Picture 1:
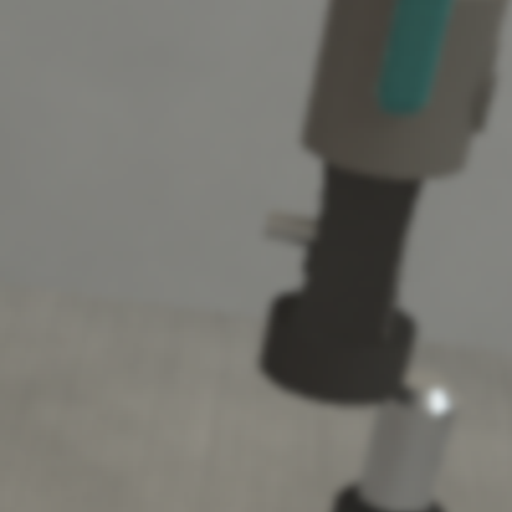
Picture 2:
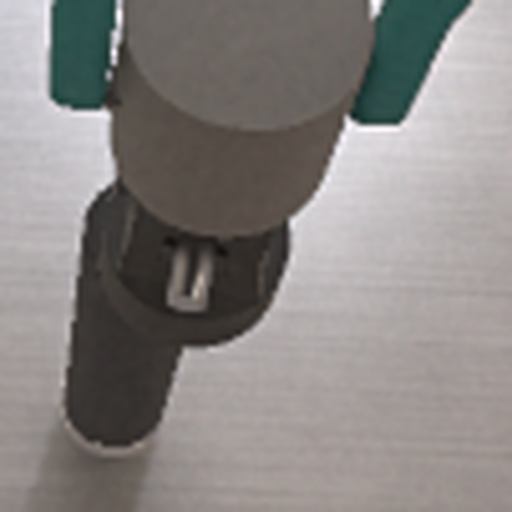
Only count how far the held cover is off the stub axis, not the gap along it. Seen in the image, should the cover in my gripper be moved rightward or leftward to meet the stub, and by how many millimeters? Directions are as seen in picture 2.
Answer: Leftward, 6 mm
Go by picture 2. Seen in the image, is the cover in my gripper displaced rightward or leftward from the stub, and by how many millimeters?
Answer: Rightward, 6 mm
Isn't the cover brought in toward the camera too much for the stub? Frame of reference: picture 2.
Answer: Yes
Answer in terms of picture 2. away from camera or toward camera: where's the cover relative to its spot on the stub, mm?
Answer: toward camera, 13 mm
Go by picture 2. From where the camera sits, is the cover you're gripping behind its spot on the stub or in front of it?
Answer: In front
